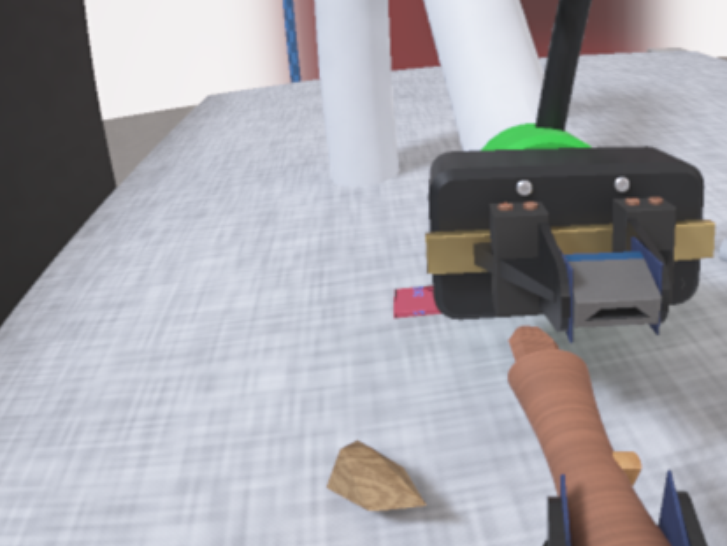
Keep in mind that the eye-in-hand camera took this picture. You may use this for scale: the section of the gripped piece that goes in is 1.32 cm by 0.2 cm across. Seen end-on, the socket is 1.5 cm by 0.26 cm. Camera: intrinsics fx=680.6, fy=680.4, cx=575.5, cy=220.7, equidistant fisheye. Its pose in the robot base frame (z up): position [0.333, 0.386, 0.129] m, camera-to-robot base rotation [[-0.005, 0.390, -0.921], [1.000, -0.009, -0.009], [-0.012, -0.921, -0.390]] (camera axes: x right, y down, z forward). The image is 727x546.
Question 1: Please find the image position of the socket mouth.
[618, 313]
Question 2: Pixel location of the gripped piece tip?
[529, 327]
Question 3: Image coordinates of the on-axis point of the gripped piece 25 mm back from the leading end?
[553, 388]
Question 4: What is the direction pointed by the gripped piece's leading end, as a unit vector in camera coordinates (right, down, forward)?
[-0.27, -0.43, 0.86]
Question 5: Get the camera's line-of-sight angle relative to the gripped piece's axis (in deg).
36.6°
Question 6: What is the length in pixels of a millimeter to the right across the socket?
3.8
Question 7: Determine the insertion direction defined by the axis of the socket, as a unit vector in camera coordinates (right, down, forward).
[-0.13, -0.43, 0.89]
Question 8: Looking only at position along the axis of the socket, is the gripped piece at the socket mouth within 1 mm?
yes
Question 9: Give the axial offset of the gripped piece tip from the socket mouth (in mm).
1 mm
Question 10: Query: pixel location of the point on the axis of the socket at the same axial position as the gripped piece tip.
[618, 314]
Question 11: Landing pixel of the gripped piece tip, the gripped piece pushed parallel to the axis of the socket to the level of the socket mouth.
[529, 326]
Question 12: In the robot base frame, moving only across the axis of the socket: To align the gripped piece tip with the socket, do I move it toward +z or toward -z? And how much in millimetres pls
+z, 2 mm
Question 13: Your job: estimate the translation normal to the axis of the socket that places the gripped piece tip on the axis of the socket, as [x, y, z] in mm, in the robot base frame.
[-3.0, 23.1, 1.9]
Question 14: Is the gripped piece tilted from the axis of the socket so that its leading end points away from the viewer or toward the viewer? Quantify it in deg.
toward, 2.0°
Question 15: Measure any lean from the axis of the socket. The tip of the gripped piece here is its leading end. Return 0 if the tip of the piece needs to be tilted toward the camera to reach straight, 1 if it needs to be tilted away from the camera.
1
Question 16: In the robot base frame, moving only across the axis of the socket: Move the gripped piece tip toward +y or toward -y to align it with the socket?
+y
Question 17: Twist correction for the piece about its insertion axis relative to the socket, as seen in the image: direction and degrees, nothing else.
counterclockwise 15.0°
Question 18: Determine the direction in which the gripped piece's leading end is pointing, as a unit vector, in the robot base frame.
[-0.96, -0.27, 0.06]
